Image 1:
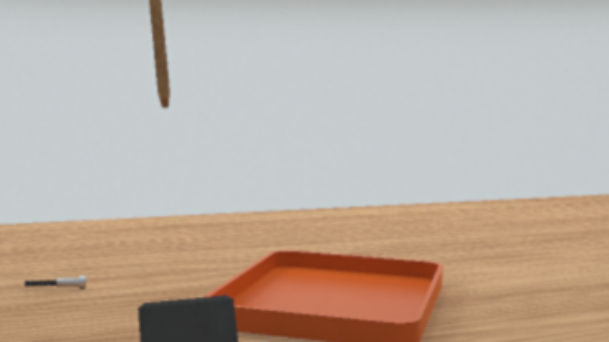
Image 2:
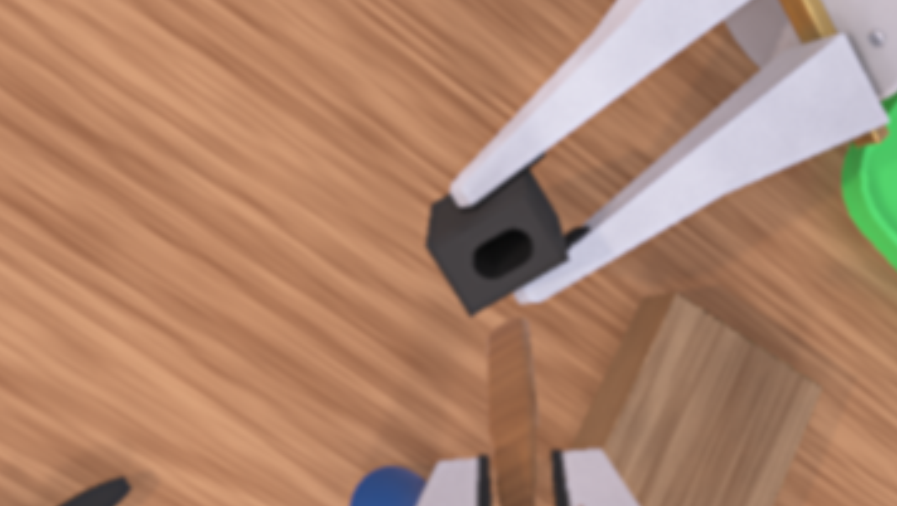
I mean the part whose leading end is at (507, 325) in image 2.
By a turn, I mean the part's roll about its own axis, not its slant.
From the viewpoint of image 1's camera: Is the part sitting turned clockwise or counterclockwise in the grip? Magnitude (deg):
27° clockwise
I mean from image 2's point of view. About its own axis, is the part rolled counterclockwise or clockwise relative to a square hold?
Counterclockwise
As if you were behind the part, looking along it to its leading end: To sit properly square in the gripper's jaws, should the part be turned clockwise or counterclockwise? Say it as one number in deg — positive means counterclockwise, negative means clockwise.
-27
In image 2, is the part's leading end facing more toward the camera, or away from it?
Away
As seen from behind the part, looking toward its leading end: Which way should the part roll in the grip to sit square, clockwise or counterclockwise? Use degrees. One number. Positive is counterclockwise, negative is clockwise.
-27
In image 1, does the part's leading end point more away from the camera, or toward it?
Toward
